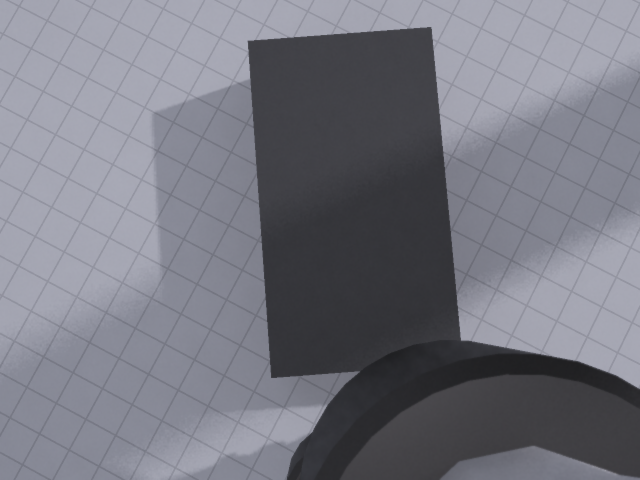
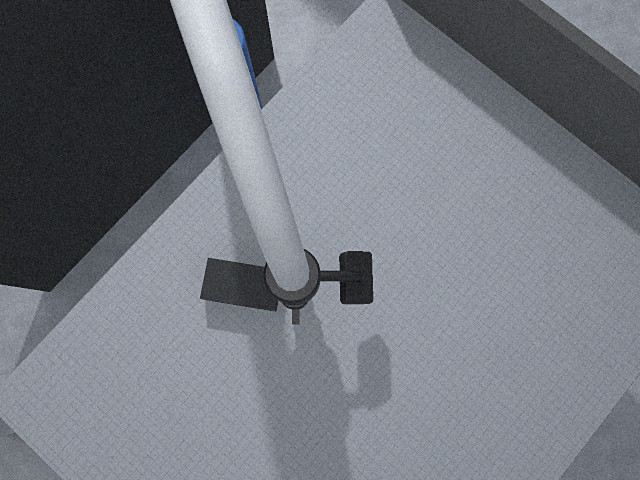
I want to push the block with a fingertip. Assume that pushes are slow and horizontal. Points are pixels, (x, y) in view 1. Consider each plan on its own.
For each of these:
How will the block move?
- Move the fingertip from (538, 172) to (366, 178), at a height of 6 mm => It slides, and turns counterclockwise by about 10° (seen from above).
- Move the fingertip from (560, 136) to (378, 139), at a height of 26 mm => It slides, and turns counterclockwise by about 25° (seen from above).
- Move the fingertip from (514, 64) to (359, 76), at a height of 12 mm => It slides, and turns counterclockwise by about 35° (seen from above).
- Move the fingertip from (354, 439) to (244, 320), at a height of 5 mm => It slides, and turns clockwise by about 20° (seen from above).
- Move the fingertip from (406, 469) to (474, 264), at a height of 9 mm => It slides, and turns counterclockwise by about 25° (seen from above).
